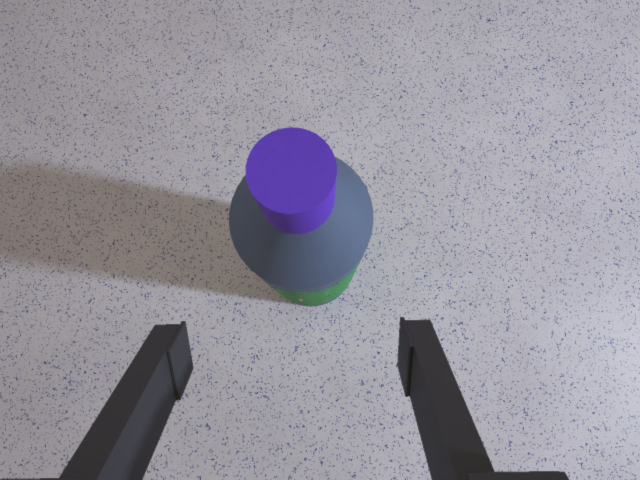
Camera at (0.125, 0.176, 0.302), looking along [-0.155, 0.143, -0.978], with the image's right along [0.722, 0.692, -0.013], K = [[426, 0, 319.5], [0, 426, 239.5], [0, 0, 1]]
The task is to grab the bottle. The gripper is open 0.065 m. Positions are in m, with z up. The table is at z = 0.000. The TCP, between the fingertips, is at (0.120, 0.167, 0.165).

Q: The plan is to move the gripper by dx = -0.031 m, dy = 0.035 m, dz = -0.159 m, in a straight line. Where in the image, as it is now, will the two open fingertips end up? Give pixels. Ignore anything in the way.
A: (267, 269) and (360, 267)

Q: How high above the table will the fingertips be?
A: 0.007 m

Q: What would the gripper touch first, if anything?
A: The bottle
